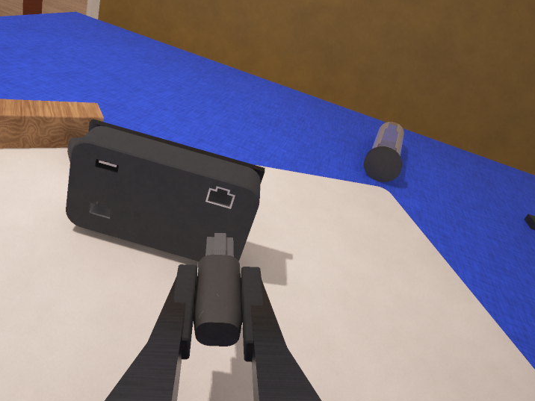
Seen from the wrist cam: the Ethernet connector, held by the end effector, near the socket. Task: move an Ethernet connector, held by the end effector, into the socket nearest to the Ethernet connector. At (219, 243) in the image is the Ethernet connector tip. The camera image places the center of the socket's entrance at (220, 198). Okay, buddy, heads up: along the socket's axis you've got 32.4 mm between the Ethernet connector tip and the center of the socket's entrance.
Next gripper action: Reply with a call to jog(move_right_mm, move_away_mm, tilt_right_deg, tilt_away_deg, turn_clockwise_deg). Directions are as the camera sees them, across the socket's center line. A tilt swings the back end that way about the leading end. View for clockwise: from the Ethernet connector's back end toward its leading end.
jog(-4.1, -1.2, -5, 4, 13)
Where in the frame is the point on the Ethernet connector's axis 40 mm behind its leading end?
(217, 314)
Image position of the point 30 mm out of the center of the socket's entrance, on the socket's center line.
(212, 235)
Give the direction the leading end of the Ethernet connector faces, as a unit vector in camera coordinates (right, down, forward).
[0.02, -0.35, 0.94]
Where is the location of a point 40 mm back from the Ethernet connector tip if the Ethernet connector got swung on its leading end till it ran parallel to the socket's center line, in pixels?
(206, 318)
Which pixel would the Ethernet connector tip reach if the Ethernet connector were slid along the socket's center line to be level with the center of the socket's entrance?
(227, 201)
